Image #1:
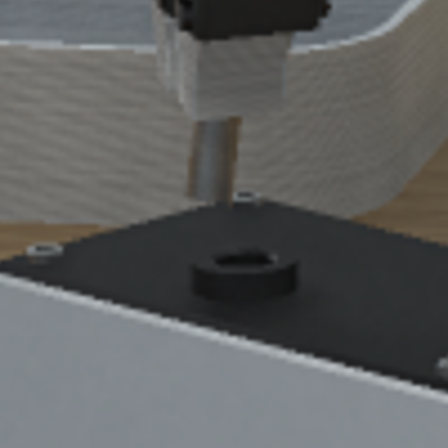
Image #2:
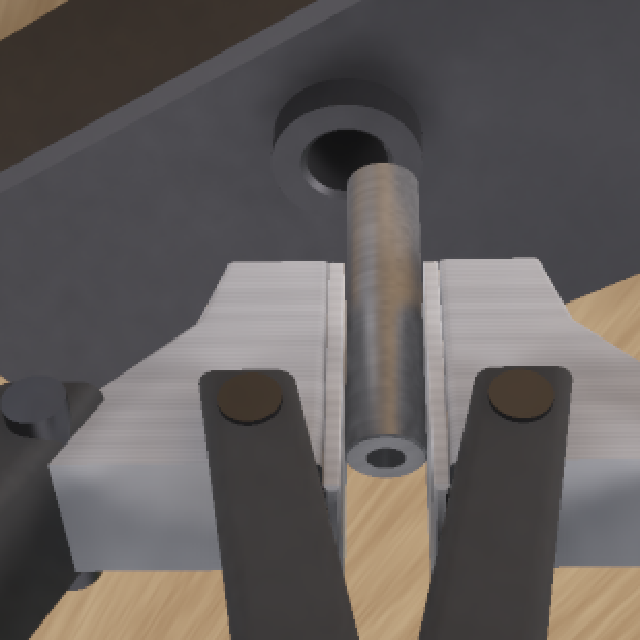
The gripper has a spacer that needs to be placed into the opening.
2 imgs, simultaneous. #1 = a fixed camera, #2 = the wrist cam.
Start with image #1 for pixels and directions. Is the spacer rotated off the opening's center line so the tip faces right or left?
left
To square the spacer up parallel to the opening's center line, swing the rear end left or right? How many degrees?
left, 6.4°
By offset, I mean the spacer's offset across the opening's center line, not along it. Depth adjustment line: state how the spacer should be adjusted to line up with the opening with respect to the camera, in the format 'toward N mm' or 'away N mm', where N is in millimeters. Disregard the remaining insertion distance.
toward 2.5 mm
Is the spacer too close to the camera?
No.
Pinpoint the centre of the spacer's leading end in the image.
[208, 196]
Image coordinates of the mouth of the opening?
[244, 258]
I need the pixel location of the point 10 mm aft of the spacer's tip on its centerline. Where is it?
[216, 125]
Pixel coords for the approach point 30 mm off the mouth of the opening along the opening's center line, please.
[245, 46]
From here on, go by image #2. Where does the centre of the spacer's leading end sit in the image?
[382, 186]
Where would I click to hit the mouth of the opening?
[347, 164]
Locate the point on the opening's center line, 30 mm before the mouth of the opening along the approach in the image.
[343, 404]
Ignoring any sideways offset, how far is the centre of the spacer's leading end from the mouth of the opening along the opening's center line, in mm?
8.3 mm
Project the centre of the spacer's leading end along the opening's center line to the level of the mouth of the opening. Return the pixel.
[381, 129]
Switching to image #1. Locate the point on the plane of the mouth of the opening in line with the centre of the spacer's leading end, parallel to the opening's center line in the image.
[208, 254]
